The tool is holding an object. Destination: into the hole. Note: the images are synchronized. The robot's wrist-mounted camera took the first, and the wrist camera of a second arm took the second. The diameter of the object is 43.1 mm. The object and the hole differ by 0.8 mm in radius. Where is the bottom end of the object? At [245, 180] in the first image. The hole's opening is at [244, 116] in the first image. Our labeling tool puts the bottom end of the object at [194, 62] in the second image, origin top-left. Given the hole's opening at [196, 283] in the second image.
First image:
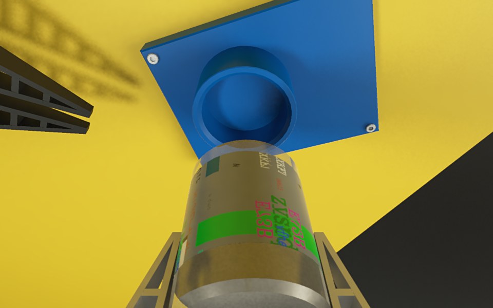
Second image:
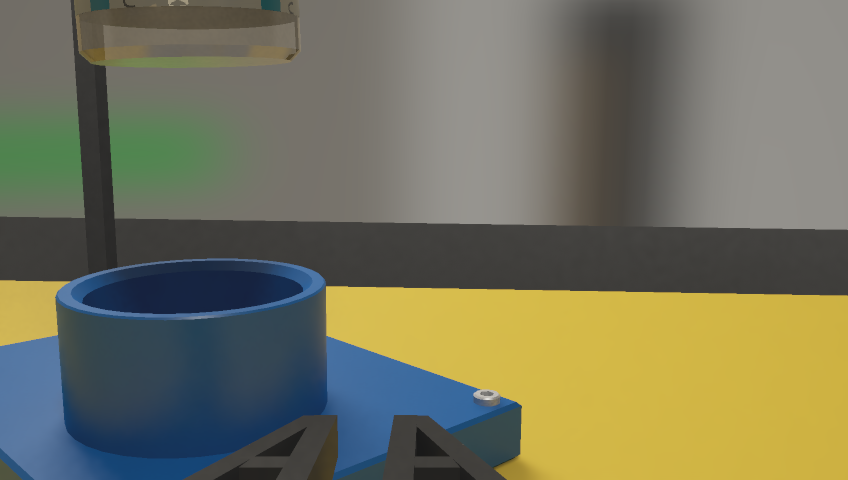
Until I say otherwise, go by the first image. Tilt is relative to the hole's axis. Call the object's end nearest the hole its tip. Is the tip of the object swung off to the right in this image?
No.
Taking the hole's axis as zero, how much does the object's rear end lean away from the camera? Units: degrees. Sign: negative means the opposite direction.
-1
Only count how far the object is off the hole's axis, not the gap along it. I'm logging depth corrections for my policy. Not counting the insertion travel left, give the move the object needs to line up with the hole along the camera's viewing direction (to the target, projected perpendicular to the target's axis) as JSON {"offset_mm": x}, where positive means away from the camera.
{"offset_mm": -2}
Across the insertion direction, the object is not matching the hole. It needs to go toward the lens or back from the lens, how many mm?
Toward the lens, 2 mm.
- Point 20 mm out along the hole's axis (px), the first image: [243, 139]
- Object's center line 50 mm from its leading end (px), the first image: [249, 302]
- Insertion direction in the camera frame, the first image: [0.00, -0.64, 0.77]
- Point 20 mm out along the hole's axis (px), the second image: [192, 189]
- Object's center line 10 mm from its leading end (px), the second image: [190, 11]
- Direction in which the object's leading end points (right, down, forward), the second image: [0.02, 0.99, 0.16]
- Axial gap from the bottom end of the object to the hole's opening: 46 mm
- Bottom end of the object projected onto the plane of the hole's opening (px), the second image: [203, 281]
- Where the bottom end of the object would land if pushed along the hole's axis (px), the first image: [246, 119]
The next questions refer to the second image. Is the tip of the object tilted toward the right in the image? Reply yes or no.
yes
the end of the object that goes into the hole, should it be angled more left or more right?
left
